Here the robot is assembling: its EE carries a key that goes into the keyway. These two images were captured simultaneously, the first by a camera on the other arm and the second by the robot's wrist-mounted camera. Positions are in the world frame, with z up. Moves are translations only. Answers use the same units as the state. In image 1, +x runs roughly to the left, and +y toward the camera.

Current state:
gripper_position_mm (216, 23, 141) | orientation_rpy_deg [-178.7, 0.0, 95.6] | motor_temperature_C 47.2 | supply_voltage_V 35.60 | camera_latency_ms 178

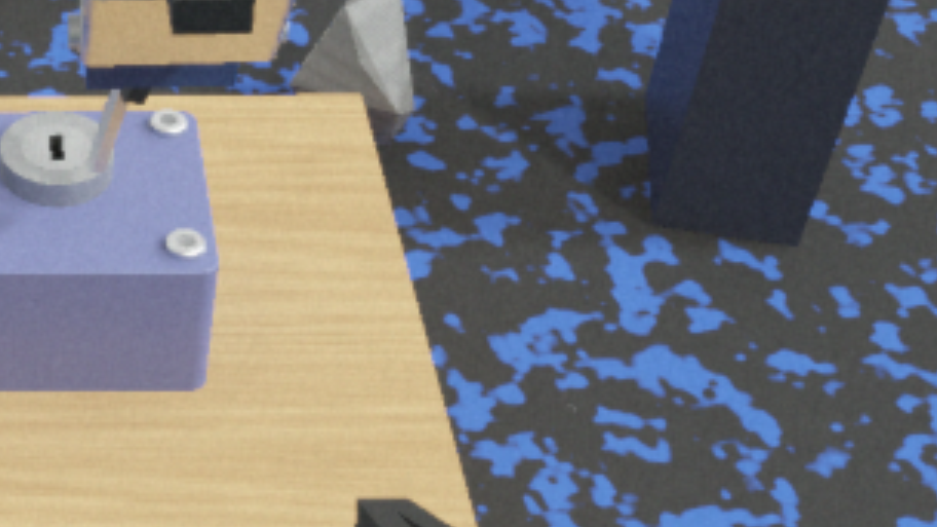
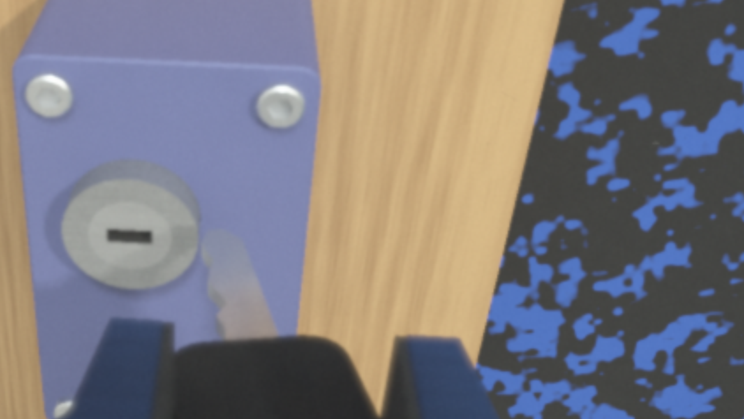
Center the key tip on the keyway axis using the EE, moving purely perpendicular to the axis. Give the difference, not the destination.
(7, -12, 0)

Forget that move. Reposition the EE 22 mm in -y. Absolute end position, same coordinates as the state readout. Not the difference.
(216, 1, 141)
